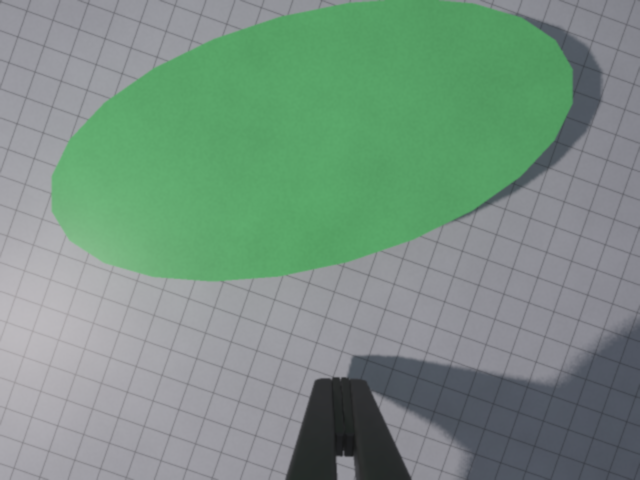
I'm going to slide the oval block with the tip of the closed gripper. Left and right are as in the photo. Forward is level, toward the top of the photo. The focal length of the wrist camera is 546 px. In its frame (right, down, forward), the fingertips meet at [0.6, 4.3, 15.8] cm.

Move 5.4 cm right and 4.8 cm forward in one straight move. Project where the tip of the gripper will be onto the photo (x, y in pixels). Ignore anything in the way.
[526, 220]

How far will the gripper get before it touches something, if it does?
All the way

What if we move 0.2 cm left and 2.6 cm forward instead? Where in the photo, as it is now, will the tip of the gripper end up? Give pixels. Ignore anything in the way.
[332, 297]

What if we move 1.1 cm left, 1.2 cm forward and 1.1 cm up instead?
[302, 355]

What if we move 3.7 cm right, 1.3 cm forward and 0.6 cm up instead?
[474, 345]
